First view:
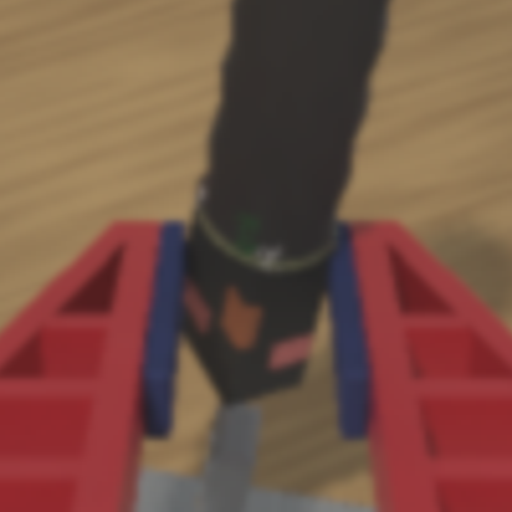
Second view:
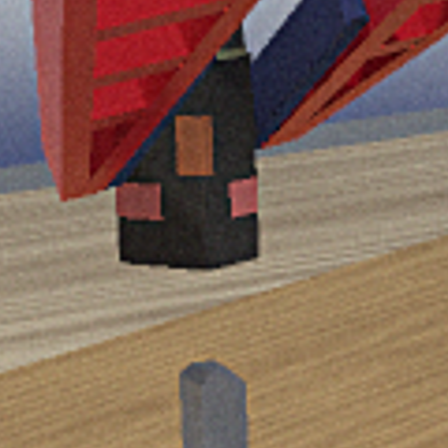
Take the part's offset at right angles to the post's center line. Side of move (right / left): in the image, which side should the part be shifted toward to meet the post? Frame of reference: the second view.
Right
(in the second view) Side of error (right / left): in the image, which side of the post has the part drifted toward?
Left
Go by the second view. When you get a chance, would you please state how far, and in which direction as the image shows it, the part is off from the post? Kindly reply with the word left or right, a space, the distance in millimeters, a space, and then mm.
left 2 mm
